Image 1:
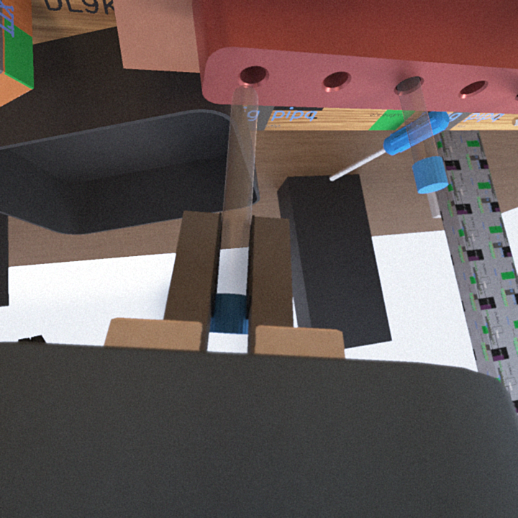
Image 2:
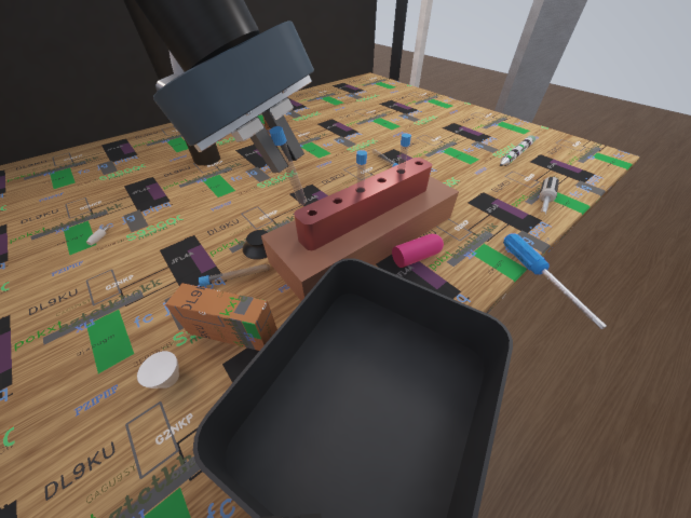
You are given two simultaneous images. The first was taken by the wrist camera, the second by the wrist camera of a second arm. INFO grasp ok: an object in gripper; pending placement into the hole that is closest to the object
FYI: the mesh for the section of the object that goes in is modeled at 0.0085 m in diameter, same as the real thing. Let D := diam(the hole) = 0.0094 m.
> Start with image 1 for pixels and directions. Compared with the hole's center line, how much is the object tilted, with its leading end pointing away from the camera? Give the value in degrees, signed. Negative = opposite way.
4

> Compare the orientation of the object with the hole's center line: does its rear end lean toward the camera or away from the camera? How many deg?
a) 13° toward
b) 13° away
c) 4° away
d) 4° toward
d

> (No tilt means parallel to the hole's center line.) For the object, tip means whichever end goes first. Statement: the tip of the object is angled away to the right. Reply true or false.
true

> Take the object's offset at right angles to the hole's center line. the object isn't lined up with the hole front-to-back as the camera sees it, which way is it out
forward, toward the camera

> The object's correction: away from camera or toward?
Away from the camera.

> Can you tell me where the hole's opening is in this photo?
(253, 77)

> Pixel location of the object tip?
(245, 88)

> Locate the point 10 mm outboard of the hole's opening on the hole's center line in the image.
(257, 103)

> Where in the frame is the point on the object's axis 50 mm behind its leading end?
(235, 235)

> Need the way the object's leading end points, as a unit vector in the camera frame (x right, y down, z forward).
[0.05, -0.97, 0.23]

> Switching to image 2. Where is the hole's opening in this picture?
(312, 212)

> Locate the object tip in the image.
(303, 203)

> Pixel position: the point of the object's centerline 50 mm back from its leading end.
(287, 160)

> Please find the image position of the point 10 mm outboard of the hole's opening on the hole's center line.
(311, 204)

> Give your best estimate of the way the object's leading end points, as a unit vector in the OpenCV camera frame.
[0.16, 0.59, 0.79]

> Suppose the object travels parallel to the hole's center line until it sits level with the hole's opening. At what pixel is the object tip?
(304, 211)

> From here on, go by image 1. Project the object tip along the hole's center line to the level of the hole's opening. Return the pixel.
(242, 63)

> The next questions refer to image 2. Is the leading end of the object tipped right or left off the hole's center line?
right
